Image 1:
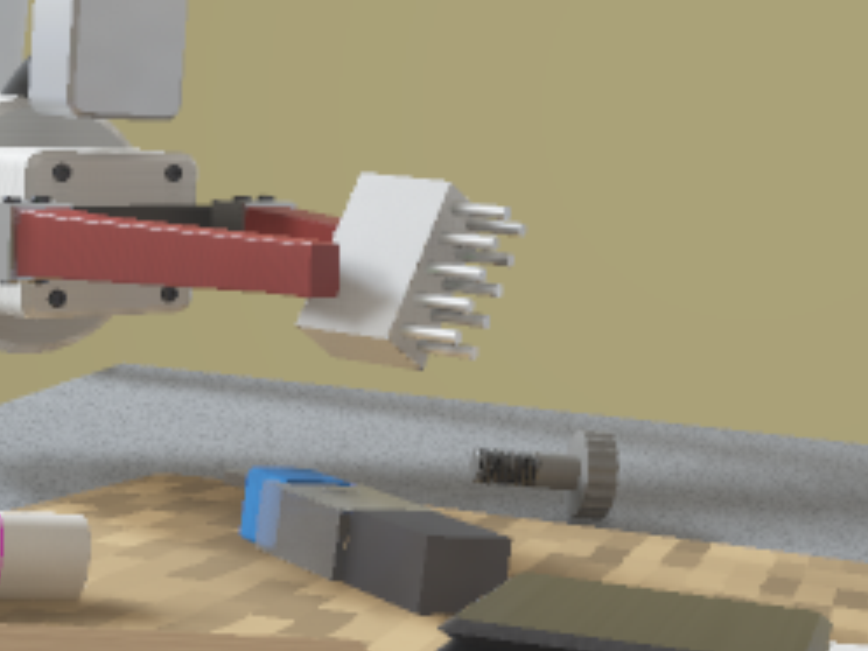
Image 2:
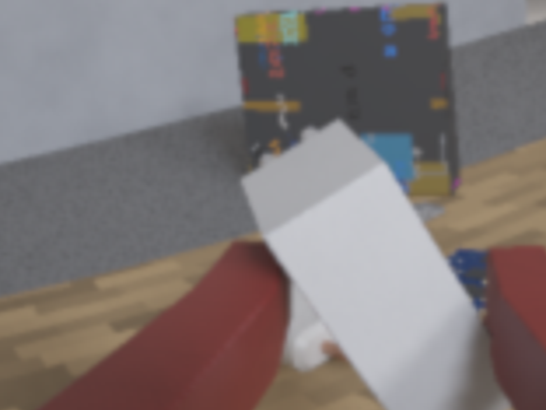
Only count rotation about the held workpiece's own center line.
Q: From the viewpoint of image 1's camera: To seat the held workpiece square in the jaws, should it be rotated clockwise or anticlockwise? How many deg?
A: anticlockwise, 31°
